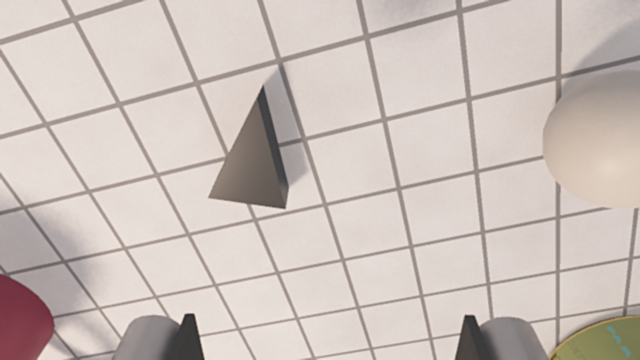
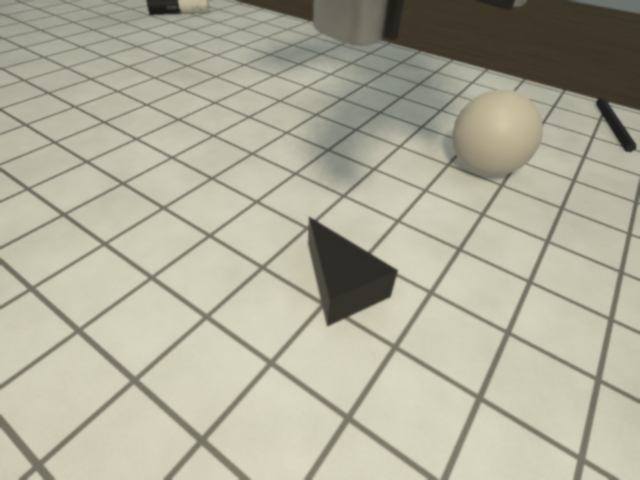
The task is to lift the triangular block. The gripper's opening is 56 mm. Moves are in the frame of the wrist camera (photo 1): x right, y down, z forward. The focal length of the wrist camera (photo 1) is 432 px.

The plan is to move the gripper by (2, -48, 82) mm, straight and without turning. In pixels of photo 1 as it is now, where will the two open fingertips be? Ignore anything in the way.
(260, 152) and (396, 152)

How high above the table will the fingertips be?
11 mm

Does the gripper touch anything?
Yes.

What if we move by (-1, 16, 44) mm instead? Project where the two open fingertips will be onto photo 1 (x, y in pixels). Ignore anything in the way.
(235, 344) and (409, 345)

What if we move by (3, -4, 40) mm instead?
(245, 283) and (424, 284)
